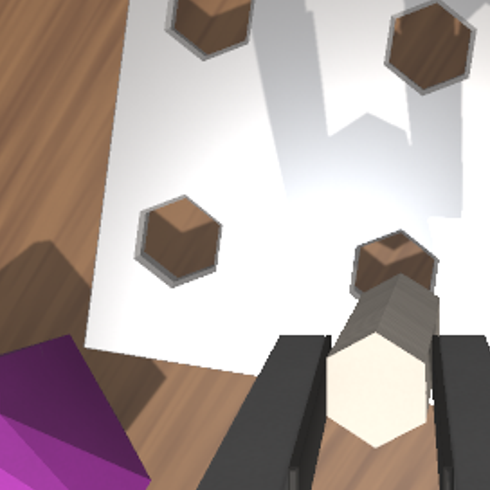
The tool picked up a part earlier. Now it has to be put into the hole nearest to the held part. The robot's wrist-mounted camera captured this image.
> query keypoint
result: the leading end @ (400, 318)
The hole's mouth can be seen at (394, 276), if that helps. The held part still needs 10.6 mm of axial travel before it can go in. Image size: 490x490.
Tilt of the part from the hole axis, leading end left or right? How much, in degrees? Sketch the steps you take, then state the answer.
Leading end at (400, 318)
30 mm back along its center line: (377, 385)
If it were straight, that would be at (394, 395)
The difference has a component of 18.7 px left
At about 5.84 px/mm, that's 18.7 / 5.84 = 3.2 mm
Its back end leans asin(3.2 / 30) = 6° that way, so its leading end points right
Final answer: 6° right
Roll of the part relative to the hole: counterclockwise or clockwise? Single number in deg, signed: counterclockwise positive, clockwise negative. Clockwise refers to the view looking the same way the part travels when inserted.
9
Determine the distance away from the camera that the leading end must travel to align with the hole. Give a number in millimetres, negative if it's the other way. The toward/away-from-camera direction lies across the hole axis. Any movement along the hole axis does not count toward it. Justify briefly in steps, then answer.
Leading end at (400, 318), hole at (394, 276)
Gap along the axis ≈ 10.6 mm
Pushed straight in, it lands at (402, 298)
Its miss has a component of 20.7 px away from the camera
Scale that way ≈ 4.29 px/mm
Offset = 20.7 / 4.29 = 4.8 mm
Final answer: -4.8
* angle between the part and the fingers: 7°
